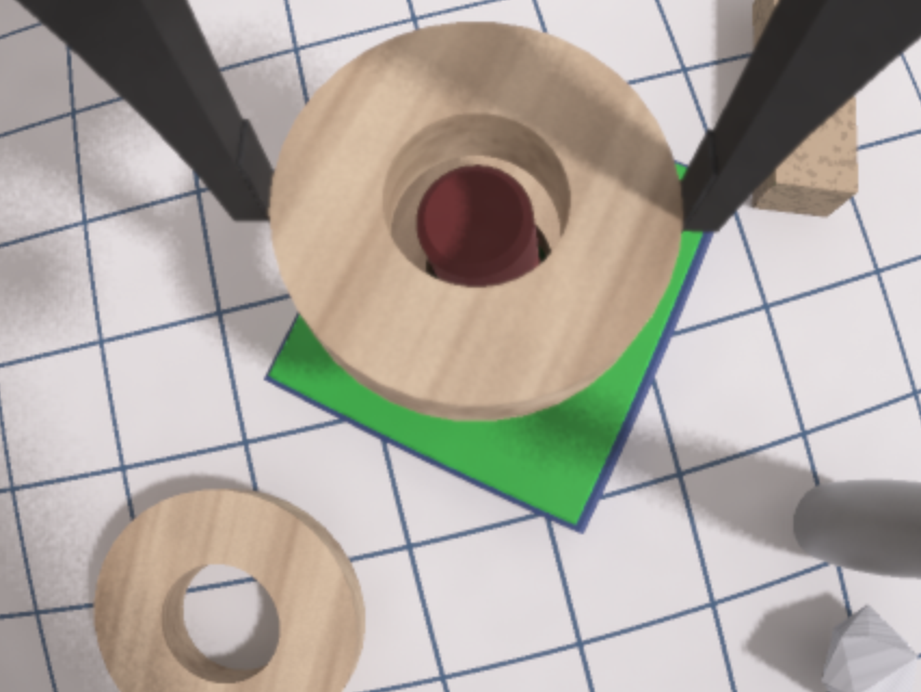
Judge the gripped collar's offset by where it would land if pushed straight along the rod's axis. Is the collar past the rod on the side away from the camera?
No
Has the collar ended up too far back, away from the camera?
No
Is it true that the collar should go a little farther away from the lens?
Yes
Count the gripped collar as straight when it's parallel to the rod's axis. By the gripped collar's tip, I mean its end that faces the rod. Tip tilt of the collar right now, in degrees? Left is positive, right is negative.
+6.6°
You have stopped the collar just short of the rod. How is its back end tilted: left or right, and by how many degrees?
Right, 6.6°
